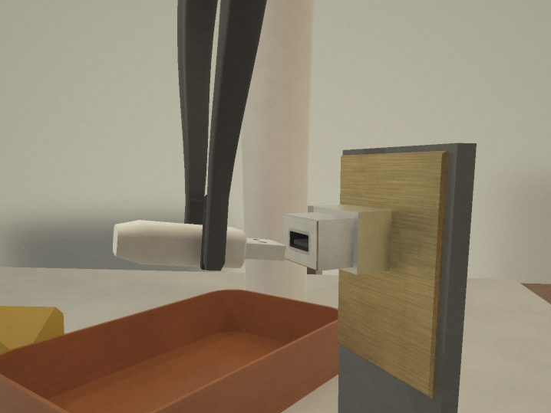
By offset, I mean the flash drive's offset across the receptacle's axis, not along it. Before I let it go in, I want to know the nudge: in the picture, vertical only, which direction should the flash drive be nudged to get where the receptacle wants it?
Up
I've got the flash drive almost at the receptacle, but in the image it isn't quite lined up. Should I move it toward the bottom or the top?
top
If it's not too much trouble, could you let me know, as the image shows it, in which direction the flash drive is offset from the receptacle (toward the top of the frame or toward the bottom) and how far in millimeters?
Toward the bottom of the frame, 2.1 mm
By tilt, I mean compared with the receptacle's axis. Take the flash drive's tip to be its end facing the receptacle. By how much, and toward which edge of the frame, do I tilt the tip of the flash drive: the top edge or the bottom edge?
8° toward the top edge
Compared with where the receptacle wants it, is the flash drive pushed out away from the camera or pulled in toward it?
Pulled in
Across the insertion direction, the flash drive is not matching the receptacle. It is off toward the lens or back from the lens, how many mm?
Toward the lens, 9.5 mm.
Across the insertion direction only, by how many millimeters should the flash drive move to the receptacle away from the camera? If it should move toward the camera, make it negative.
+9.5 mm
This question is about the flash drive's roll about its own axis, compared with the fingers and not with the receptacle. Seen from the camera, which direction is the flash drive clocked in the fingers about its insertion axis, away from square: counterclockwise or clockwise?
clockwise
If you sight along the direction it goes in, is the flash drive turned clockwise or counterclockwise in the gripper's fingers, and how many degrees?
Clockwise, 7 degrees
